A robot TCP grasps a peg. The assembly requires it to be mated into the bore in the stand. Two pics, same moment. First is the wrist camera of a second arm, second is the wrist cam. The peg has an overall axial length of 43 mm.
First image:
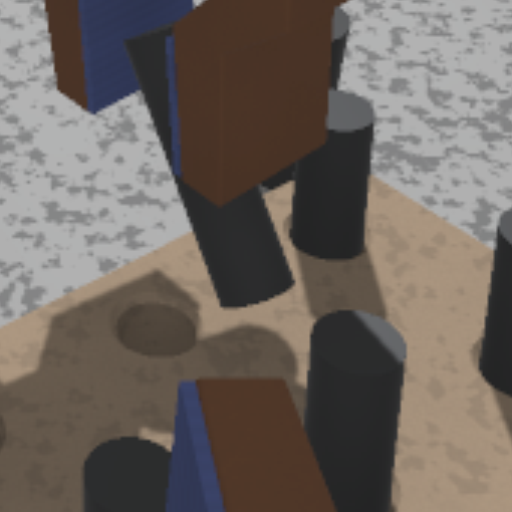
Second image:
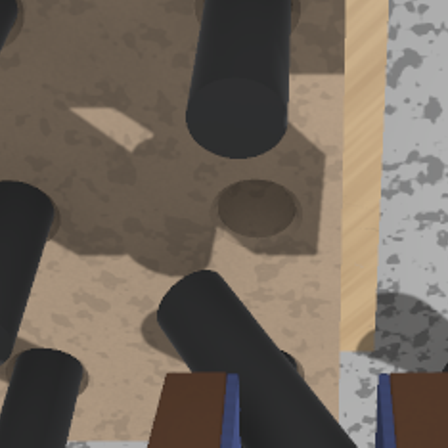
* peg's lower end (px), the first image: (257, 293)
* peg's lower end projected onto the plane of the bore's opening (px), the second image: (195, 265)
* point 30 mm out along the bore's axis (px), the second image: (246, 372)
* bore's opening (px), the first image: (156, 323)
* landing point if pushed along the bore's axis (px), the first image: (255, 332)
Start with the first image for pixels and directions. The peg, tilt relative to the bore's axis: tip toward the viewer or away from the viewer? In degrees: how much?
26 deg toward
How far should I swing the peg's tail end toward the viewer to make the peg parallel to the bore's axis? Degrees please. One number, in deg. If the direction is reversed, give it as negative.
26
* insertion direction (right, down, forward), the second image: [0.00, -0.51, 0.86]
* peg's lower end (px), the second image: (191, 301)
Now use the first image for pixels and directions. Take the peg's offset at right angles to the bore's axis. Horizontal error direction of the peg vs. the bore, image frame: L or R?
R
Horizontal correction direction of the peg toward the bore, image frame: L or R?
L
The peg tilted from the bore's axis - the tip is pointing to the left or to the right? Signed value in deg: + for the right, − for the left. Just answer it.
23
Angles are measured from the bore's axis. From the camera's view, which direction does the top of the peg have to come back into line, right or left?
Right
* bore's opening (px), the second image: (256, 214)
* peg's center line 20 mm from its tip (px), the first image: (211, 169)
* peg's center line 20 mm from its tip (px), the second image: (257, 391)
